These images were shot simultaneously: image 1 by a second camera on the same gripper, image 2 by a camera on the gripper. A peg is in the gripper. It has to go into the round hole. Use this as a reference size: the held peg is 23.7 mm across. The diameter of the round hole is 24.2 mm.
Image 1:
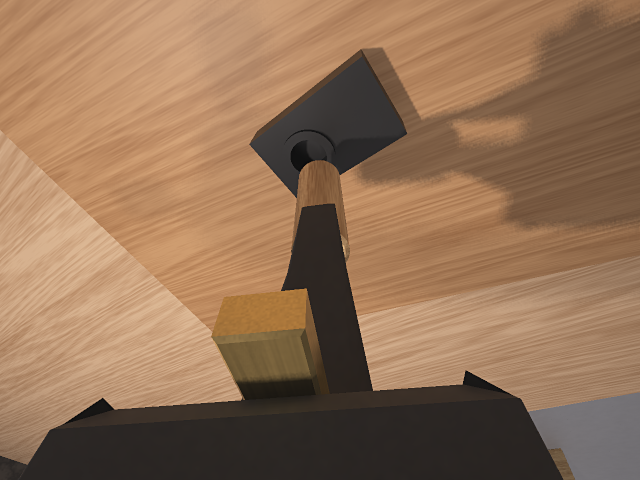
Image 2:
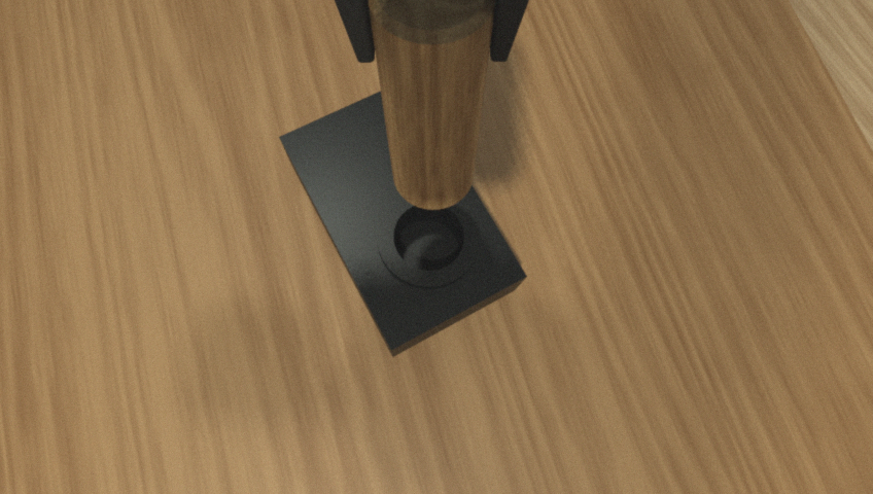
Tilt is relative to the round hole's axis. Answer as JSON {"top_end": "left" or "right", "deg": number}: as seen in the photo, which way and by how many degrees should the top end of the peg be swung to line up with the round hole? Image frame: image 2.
{"top_end": "right", "deg": 4}

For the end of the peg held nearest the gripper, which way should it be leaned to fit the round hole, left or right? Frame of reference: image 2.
right

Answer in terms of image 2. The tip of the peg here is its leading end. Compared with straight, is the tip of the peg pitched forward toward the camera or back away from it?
The tip is pitched forward toward the camera.

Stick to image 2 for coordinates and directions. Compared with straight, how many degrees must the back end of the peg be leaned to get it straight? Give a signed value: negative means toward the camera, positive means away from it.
-5°

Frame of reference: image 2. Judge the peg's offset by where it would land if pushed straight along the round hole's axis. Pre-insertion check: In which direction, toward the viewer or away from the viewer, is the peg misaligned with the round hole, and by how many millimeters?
Away from the viewer, 9.5 mm

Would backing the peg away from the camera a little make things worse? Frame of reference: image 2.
Yes

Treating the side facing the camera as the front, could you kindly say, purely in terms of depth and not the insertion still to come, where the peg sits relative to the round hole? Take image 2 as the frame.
Behind it
